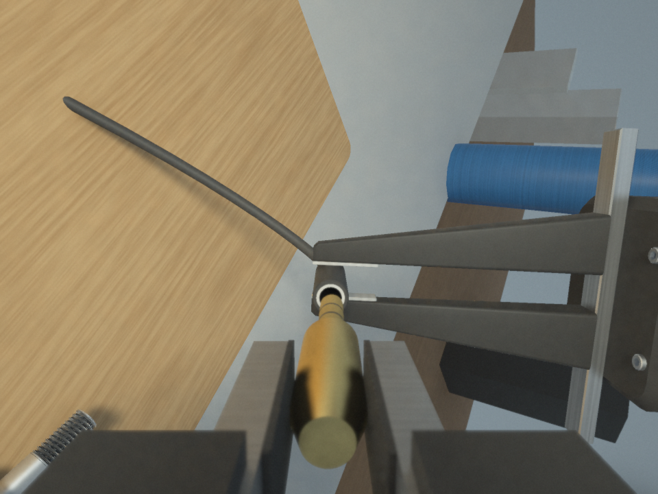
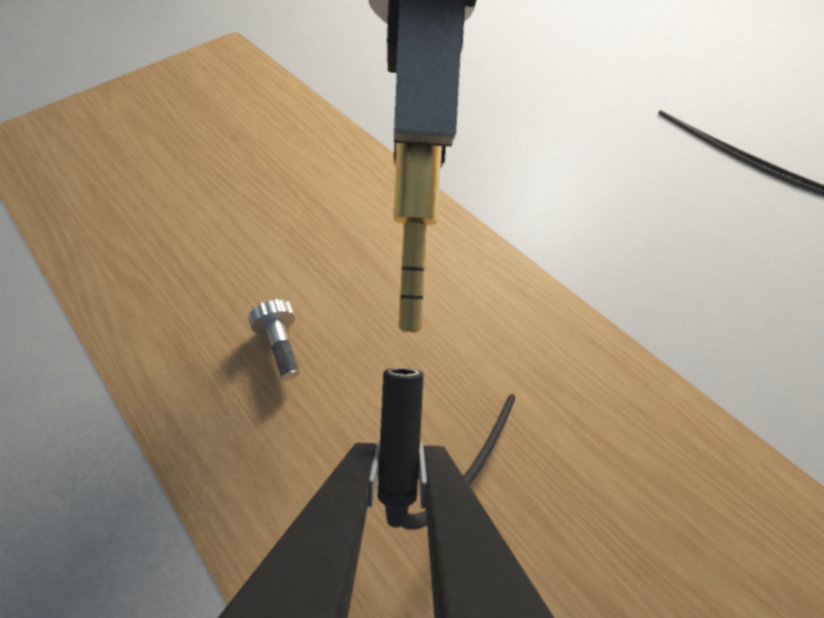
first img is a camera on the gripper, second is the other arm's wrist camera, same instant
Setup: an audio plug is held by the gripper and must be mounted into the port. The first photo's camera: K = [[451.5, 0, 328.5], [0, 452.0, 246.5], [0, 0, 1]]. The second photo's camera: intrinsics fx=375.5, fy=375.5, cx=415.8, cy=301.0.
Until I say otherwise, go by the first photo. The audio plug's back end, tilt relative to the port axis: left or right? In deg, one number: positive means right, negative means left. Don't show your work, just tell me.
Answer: -1

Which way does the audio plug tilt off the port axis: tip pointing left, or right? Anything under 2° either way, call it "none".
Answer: none

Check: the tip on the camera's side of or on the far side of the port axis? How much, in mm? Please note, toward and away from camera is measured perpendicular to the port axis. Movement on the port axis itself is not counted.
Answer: 1 mm to the camera's side
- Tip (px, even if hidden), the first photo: (331, 304)
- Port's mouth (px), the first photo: (330, 297)
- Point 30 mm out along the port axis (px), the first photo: (331, 331)
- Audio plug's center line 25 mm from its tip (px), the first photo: (330, 336)
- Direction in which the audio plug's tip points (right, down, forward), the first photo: [0.01, -0.16, 0.99]
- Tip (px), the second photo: (409, 331)
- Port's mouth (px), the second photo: (403, 371)
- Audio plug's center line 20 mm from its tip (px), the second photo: (413, 258)
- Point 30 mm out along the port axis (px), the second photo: (408, 262)
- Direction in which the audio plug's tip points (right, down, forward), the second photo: [-0.05, 1.00, 0.03]
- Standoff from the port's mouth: 11 mm
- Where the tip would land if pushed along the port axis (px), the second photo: (407, 372)
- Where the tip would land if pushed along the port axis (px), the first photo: (331, 294)

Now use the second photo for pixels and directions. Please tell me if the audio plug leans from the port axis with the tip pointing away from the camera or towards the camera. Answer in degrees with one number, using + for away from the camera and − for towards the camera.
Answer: -1

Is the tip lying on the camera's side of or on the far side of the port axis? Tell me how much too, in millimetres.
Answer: 0 mm
